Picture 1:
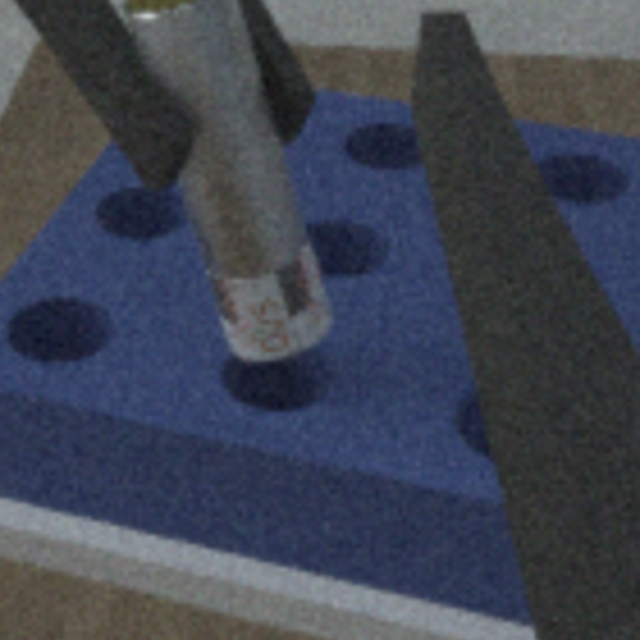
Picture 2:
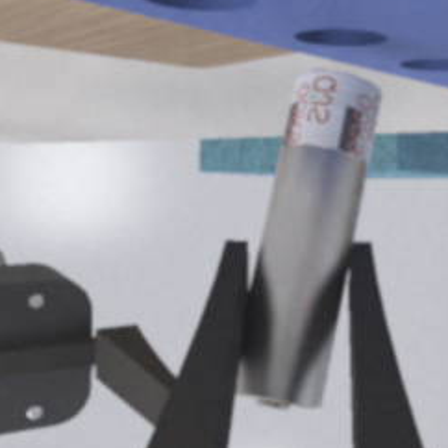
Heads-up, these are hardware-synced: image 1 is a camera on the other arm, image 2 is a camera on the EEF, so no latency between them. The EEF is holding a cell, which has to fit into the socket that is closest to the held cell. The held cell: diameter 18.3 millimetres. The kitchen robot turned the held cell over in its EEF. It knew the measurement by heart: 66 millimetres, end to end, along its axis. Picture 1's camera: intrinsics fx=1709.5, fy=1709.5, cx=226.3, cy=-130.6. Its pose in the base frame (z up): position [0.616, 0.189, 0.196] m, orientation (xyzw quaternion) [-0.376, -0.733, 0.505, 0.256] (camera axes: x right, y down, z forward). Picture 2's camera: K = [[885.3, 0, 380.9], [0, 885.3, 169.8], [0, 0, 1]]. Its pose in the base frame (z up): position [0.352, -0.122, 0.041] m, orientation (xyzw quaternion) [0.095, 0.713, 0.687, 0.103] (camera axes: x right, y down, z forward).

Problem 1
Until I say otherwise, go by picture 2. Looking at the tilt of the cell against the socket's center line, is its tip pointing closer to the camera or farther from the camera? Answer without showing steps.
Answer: farther

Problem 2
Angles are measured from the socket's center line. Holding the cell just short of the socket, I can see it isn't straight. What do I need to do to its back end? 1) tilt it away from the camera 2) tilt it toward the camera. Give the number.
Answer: 1

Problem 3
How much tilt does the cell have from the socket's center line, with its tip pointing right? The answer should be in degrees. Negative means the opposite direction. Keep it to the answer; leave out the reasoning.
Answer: +10

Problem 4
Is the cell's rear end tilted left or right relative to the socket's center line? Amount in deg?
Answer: 10 deg left

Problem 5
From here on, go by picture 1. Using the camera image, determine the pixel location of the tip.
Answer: x=280, y=330

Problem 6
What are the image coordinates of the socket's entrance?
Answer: x=277, y=374

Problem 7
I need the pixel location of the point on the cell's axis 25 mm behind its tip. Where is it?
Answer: x=241, y=203

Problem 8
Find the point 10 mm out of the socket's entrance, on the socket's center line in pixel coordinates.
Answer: x=277, y=326

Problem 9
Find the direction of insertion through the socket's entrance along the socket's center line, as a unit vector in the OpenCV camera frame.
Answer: [0.00, 0.93, 0.36]

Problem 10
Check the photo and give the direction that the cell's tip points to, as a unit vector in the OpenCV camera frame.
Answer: [0.27, 0.92, 0.28]

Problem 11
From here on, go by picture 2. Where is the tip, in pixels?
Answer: x=340, y=85

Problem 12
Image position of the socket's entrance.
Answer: x=341, y=38

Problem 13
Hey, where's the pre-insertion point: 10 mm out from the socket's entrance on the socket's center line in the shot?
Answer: x=340, y=85

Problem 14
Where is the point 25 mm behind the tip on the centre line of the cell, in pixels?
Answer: x=316, y=200

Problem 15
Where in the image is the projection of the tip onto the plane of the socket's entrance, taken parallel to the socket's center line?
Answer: x=340, y=39

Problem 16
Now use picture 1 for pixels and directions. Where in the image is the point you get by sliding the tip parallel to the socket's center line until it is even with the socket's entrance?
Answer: x=280, y=377

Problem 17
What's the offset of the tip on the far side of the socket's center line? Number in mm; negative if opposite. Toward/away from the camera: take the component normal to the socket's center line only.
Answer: -1

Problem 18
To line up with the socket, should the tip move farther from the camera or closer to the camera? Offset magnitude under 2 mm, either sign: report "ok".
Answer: ok
